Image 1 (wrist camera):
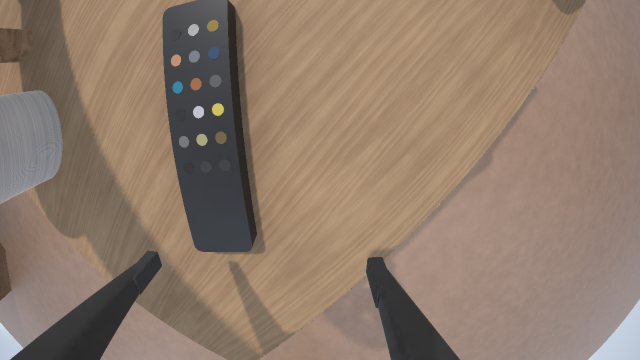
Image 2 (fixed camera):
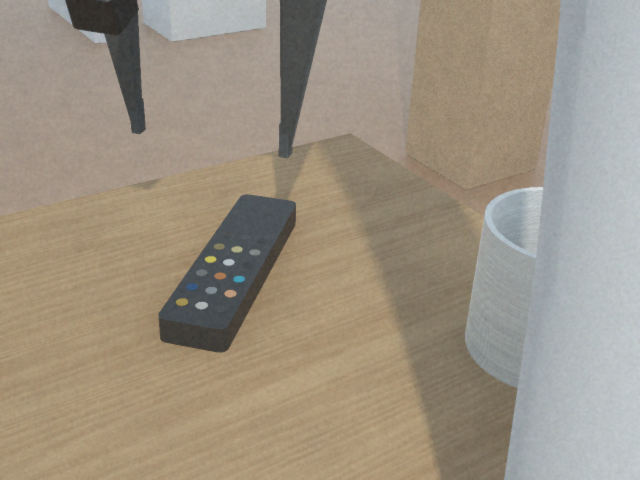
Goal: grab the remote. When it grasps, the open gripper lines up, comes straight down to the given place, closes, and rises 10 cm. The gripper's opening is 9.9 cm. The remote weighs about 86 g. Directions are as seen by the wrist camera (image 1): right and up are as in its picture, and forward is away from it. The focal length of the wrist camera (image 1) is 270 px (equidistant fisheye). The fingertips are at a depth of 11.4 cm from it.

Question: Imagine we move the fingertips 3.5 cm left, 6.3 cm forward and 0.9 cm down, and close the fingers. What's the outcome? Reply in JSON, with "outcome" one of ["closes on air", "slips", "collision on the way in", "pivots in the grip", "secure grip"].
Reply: {"outcome": "slips"}
